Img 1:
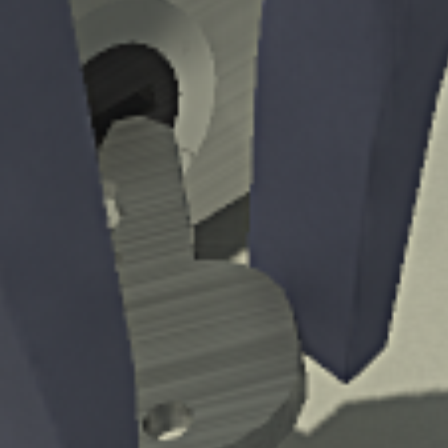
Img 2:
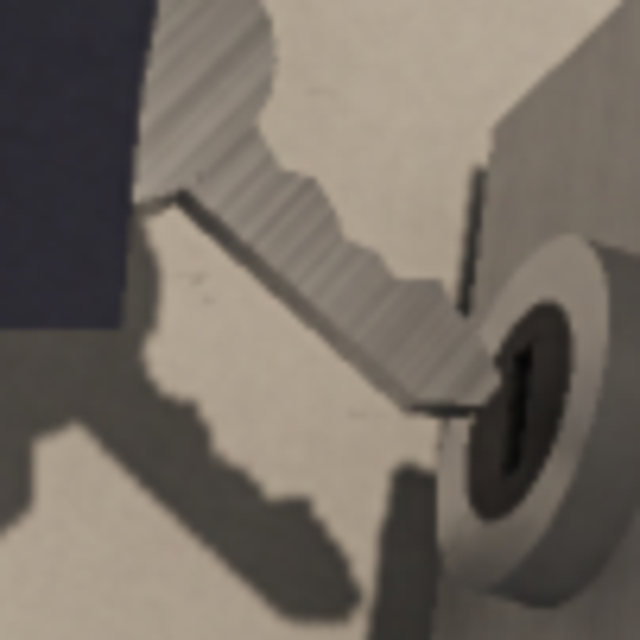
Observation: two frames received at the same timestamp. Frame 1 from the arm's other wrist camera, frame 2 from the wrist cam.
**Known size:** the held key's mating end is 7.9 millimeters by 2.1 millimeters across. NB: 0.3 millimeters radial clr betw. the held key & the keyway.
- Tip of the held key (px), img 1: (129,128)
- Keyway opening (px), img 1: (116,117)
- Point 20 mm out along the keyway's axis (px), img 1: (246,213)
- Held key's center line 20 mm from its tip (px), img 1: (150,273)
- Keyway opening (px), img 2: (517,411)
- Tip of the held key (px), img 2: (484,400)
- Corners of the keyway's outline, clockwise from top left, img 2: (514,356), (534,340), (521,468), (500,483)
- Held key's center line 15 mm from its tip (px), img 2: (298,232)
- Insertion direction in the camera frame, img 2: [0.94, 0.28, 0.20]
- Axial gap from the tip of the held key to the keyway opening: 2 mm
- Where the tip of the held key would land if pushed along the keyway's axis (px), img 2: (517,410)
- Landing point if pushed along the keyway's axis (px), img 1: (115,117)
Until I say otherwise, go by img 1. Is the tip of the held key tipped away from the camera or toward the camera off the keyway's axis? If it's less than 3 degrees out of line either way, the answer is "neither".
Away
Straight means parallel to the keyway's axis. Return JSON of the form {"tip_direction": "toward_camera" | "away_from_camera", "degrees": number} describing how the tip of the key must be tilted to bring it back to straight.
{"tip_direction": "toward_camera", "degrees": 16}
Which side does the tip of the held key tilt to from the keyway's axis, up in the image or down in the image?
Up
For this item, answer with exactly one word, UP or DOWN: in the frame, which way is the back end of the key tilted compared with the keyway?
DOWN
